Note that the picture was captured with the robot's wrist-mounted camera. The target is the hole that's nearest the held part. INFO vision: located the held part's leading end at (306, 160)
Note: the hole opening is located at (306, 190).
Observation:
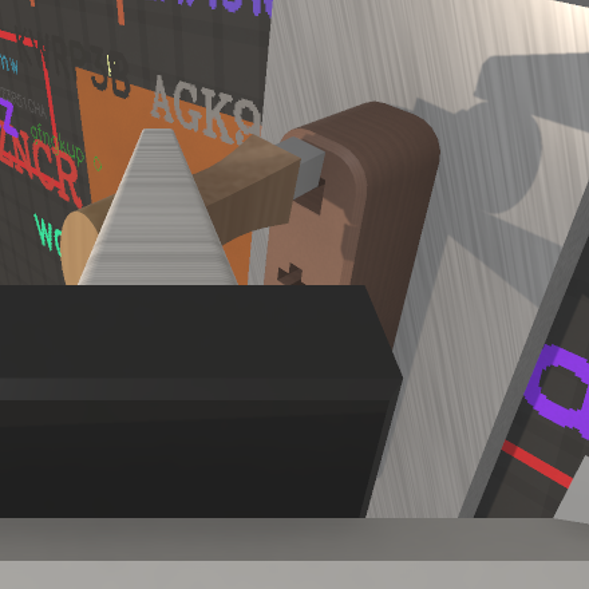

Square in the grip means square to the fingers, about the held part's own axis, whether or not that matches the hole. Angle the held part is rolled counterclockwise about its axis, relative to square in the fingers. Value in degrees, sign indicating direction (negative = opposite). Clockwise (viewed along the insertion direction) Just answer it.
-4.3
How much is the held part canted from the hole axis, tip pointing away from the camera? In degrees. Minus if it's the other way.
4.0
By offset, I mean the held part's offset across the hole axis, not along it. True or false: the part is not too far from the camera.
True
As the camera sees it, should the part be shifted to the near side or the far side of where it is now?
the far side
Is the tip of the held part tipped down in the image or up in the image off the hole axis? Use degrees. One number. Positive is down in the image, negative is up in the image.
-3.3
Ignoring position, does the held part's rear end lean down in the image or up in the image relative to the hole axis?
down
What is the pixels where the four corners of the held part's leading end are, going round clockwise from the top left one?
(295, 137), (325, 151), (318, 184), (289, 169)
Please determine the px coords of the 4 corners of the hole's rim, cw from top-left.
(293, 164), (324, 180), (319, 216), (289, 199)
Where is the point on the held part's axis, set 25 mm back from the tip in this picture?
(227, 200)
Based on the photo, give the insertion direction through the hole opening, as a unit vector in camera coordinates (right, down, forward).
[0.80, -0.33, 0.51]
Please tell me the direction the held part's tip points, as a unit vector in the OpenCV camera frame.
[0.74, -0.36, 0.56]
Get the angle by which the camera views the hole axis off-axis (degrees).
47.1°
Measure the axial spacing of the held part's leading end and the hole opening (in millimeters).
1.4 mm
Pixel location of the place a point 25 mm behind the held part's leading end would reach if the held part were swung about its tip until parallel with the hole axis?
(219, 196)
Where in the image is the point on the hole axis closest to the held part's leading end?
(302, 192)
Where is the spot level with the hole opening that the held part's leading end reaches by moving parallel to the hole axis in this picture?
(311, 158)
